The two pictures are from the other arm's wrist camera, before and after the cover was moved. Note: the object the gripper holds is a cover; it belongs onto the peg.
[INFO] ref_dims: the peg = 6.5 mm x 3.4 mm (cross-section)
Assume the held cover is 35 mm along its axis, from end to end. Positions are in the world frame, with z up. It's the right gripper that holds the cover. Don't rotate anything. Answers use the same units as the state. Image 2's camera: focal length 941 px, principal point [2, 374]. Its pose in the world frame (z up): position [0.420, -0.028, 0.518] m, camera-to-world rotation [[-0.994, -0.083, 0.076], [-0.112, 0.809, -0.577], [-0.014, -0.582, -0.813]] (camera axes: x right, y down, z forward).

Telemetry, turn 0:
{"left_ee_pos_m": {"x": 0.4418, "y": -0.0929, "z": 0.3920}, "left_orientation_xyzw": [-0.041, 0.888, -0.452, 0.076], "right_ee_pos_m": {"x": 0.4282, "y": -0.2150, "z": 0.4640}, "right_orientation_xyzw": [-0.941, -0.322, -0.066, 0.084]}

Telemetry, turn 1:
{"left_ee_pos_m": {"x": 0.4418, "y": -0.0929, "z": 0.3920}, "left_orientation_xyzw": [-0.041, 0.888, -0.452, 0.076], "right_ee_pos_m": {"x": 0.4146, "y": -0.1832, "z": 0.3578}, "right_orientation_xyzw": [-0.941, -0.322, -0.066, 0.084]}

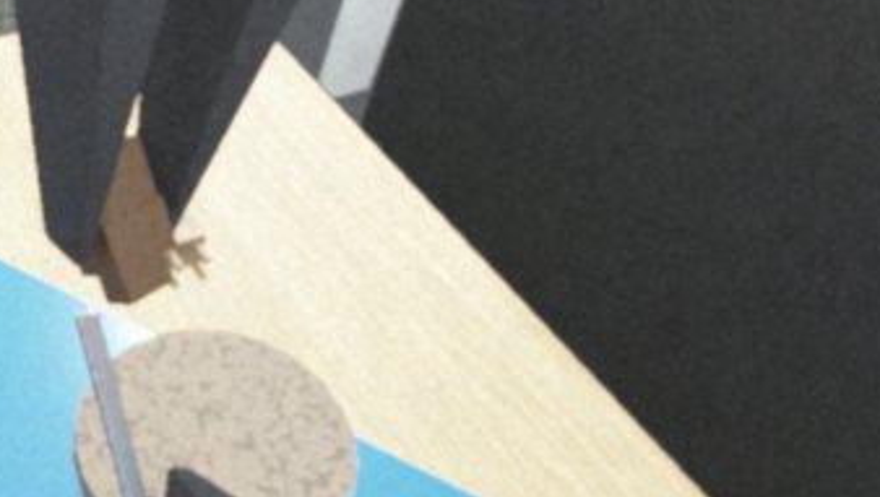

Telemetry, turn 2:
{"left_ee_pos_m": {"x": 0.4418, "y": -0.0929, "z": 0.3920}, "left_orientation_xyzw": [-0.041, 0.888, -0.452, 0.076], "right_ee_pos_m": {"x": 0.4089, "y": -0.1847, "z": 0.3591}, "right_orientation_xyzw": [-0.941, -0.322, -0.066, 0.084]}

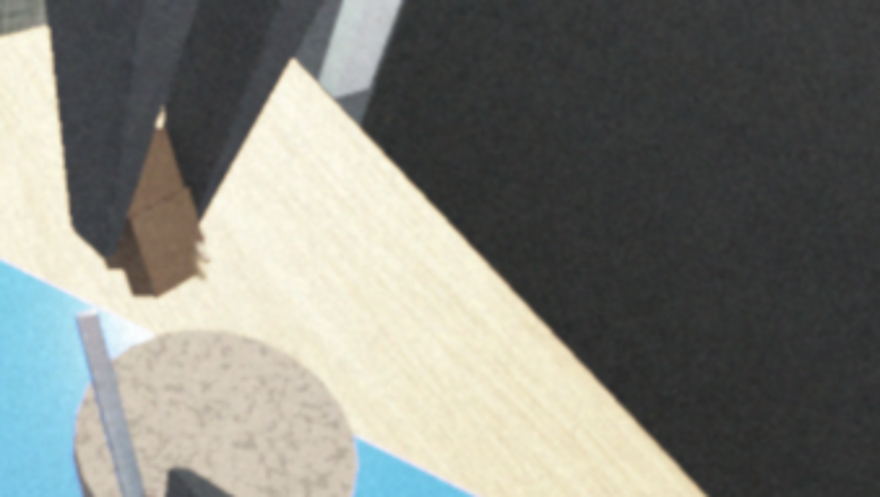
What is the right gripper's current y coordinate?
-0.1847 m
